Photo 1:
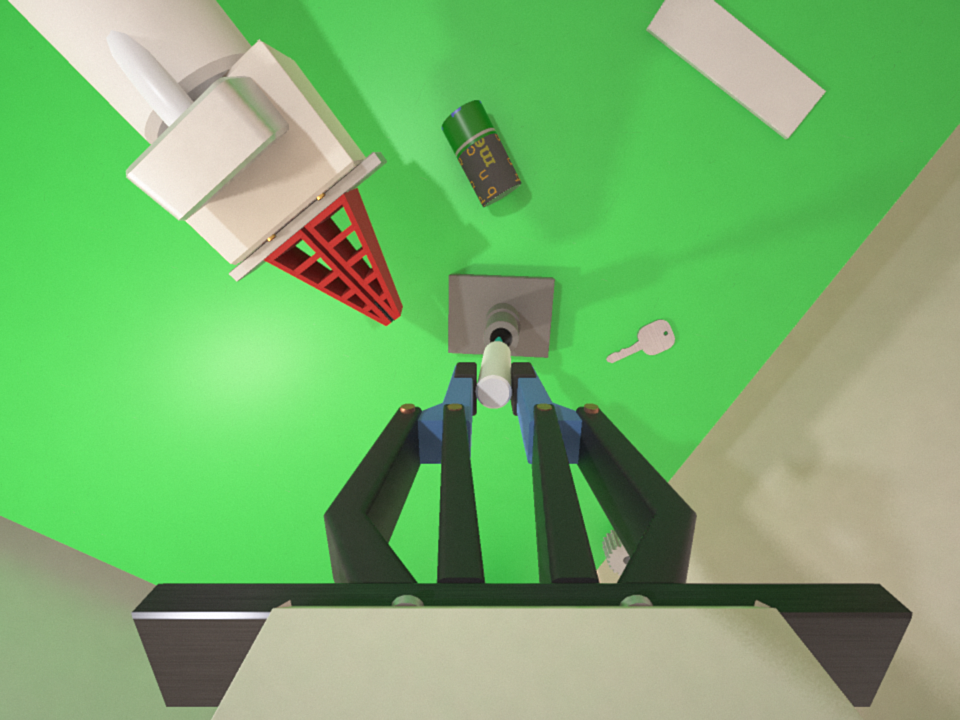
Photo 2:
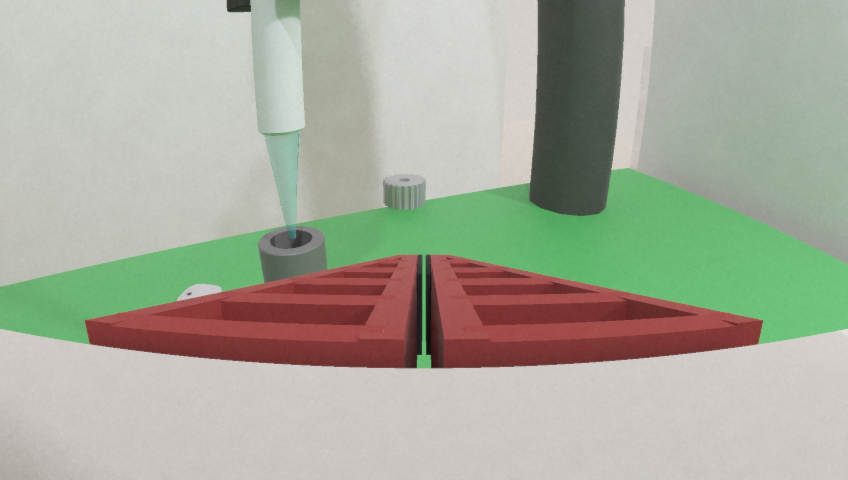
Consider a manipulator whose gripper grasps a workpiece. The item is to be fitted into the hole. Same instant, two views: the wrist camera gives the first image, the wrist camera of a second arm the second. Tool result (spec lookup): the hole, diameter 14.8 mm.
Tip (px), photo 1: (498, 338)
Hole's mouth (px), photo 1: (501, 338)
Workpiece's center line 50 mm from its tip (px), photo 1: (496, 361)
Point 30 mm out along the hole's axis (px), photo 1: (500, 351)
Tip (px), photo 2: (292, 237)
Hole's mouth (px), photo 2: (291, 239)
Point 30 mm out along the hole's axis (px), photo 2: (281, 152)
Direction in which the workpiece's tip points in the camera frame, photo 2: [-0.01, 0.90, 0.43]
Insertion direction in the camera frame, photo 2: [-0.01, 0.90, 0.43]
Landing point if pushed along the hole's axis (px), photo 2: (293, 240)
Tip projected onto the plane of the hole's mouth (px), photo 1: (498, 338)
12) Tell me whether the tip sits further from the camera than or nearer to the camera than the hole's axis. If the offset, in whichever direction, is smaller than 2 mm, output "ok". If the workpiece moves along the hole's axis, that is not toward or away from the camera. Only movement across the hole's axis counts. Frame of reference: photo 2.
ok
